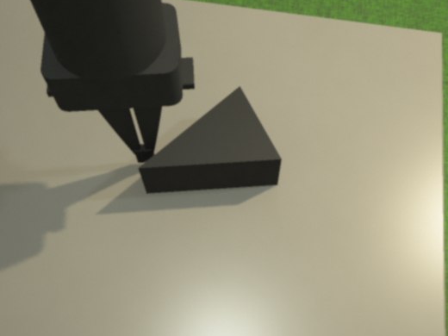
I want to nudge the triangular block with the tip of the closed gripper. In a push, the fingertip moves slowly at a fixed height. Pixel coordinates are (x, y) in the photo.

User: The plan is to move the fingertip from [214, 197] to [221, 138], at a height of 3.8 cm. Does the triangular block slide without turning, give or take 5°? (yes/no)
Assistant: yes
